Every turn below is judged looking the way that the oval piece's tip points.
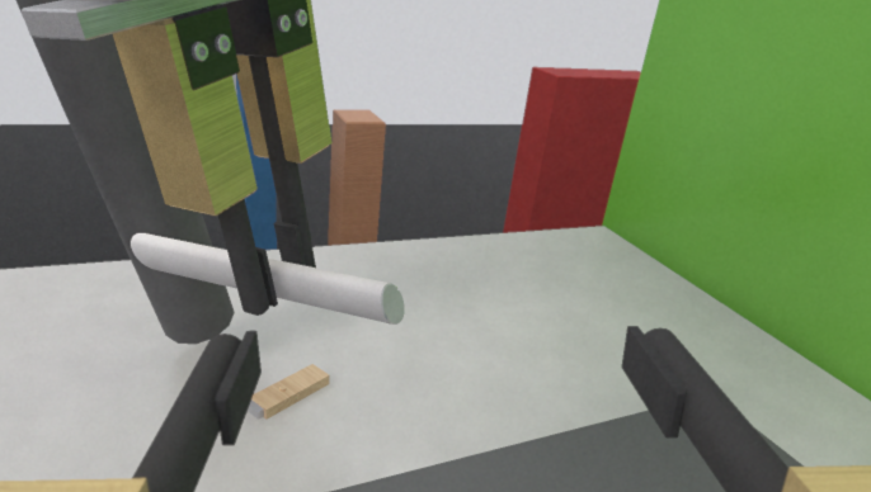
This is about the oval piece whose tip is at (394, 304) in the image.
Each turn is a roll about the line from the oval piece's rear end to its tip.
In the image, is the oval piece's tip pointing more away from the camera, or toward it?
toward

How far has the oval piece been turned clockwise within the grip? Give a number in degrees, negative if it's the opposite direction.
32

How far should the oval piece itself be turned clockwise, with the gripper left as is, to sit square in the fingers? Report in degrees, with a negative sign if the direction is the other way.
-32
